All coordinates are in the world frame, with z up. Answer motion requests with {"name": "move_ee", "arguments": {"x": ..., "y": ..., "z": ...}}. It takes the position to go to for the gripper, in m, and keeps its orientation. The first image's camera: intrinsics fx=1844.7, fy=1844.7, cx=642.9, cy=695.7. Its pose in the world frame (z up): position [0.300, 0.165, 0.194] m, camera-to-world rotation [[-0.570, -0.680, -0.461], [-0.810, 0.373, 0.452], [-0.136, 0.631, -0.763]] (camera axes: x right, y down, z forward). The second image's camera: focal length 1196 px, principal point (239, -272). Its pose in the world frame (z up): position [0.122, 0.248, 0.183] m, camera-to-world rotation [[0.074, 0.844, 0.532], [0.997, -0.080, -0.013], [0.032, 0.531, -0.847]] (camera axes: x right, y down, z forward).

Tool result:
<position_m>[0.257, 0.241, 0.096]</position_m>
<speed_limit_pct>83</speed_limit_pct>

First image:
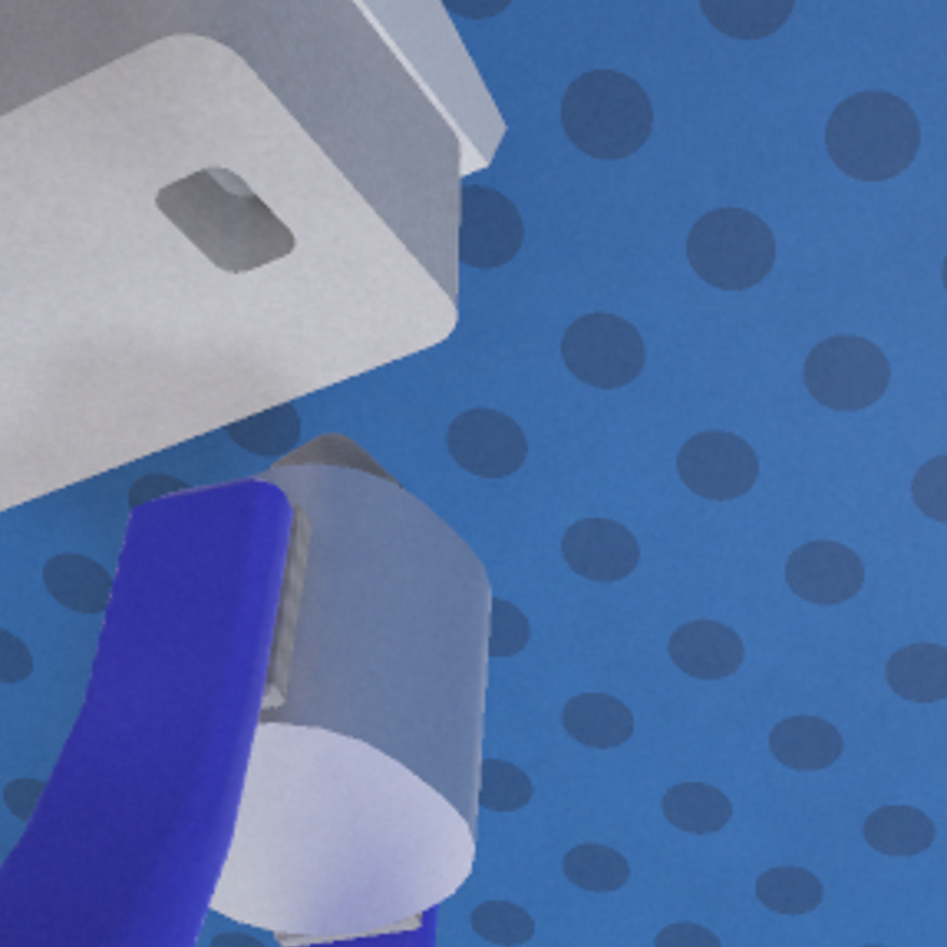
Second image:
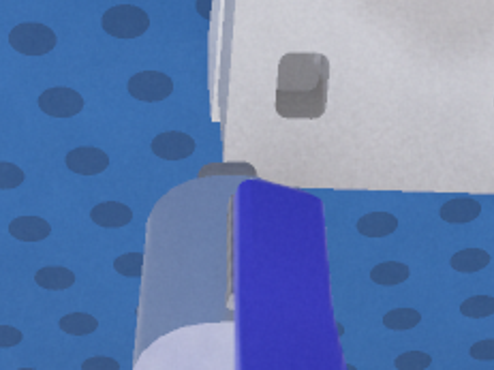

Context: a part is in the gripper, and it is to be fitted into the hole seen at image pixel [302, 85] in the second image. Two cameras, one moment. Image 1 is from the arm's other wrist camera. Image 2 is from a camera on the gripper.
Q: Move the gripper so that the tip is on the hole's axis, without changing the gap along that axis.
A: {"name": "move_ee", "arguments": {"x": 0.260, "y": 0.255, "z": 0.096}}
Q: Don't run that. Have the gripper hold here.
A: {"name": "move_ee", "arguments": {"x": 0.257, "y": 0.241, "z": 0.096}}
